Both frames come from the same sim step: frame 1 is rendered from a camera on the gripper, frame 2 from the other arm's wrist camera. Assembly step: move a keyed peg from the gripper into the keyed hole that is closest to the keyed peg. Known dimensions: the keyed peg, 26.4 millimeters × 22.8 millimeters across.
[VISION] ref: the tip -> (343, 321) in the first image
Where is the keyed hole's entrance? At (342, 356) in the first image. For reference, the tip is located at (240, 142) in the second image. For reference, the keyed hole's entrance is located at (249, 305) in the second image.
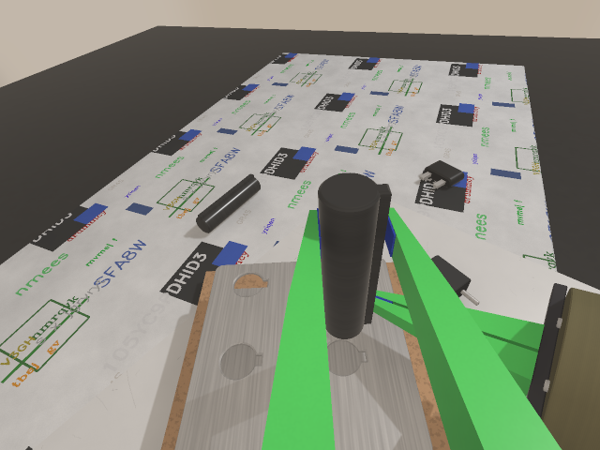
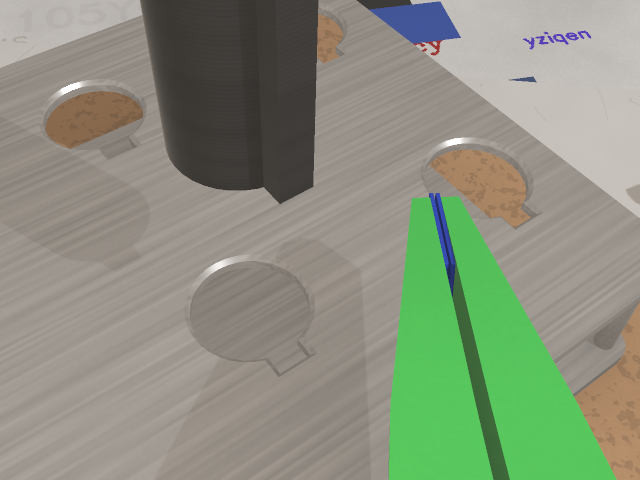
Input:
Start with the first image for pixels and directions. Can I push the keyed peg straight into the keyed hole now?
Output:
Yes. It's lined up and straight, so guide it straight in.
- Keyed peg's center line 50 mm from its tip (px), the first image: (345, 265)
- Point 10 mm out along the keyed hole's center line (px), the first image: (342, 349)
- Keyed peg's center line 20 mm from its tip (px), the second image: (232, 34)
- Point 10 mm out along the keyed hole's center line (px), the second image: (247, 275)
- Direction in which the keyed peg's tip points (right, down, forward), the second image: [-0.02, 0.64, 0.77]
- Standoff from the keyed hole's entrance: 44.1 mm
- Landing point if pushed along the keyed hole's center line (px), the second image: (251, 304)
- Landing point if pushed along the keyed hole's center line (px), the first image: (342, 355)
